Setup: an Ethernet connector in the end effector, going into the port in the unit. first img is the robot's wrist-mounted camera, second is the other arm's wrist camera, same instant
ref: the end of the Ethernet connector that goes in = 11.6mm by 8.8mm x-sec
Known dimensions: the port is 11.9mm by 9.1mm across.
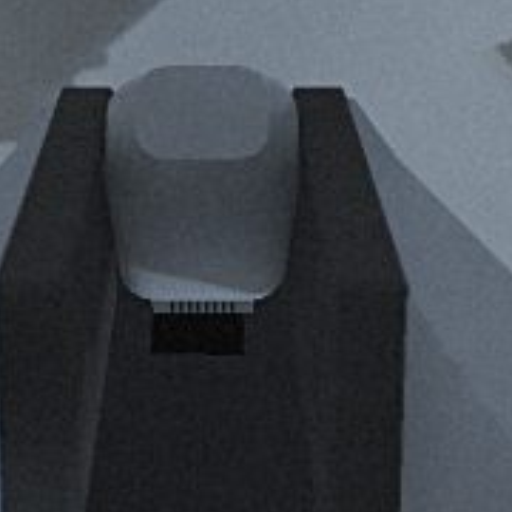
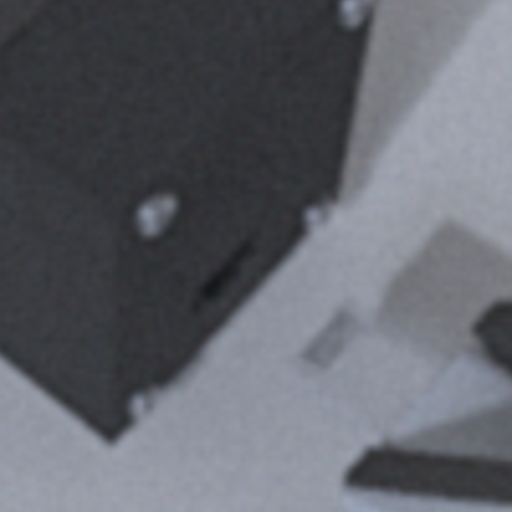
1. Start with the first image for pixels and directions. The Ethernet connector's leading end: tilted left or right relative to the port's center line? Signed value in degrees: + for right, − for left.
0

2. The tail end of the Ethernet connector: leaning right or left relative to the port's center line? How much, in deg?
0 degrees

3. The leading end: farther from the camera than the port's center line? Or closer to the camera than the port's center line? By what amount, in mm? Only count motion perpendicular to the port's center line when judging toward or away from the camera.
Closer, 1 mm

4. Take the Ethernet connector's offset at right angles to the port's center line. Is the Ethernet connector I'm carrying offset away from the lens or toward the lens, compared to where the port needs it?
It's offset toward the lens.

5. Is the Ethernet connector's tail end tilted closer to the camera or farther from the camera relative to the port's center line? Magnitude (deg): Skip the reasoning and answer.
Closer, 6 degrees
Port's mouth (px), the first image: (197, 328)
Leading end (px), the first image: (202, 285)
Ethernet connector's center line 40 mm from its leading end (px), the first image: (202, 133)
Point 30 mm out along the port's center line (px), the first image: (195, 209)
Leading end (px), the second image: (318, 343)
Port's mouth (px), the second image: (227, 270)
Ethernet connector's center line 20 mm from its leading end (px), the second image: (457, 440)
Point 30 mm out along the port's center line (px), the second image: (428, 424)
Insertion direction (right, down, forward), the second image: [-0.77, -0.58, 0.27]
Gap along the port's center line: 14 mm
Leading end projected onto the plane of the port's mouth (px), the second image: (224, 270)
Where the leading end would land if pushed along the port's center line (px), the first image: (203, 337)

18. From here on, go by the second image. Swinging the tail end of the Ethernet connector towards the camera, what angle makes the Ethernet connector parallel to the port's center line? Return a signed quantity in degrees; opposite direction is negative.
-6

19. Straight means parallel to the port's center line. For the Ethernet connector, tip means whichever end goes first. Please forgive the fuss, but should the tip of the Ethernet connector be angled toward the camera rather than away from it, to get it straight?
Yes
